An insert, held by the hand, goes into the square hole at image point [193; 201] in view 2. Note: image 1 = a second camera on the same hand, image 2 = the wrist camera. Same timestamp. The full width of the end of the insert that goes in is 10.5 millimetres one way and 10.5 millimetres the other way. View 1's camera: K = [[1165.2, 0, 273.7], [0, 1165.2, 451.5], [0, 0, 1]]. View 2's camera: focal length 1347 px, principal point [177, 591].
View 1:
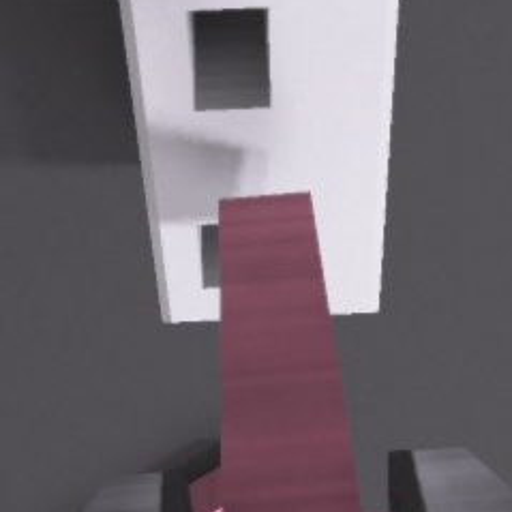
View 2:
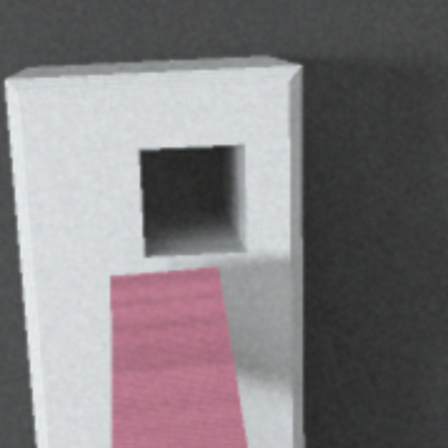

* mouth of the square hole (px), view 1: [241, 255]
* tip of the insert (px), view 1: [268, 236]
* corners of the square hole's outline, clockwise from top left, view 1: [196, 224], [282, 220], [283, 284], [202, 288]
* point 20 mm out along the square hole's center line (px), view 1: [246, 370]
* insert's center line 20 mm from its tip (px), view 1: [275, 325]
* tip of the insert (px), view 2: [168, 320]
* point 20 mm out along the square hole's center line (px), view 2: [204, 230]
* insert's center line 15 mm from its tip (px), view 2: [174, 393]
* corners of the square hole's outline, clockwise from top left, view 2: [138, 149], [244, 144], [247, 252], [144, 257]
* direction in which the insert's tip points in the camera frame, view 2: [-0.04, -0.60, 0.80]
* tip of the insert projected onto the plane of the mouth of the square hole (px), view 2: [166, 303]
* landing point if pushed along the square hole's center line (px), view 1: [264, 189]
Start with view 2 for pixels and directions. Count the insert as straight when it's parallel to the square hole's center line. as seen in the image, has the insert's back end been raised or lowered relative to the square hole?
it's been lowered.
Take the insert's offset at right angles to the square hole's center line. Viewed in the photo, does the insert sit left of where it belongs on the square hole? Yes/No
Yes
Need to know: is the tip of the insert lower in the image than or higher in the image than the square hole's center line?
lower
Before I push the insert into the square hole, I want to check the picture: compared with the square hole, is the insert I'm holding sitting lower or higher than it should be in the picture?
lower
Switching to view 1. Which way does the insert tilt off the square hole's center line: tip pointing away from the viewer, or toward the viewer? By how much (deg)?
14° away
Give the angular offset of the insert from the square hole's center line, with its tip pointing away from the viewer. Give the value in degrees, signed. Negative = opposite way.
14
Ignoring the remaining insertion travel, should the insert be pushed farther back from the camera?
Yes.
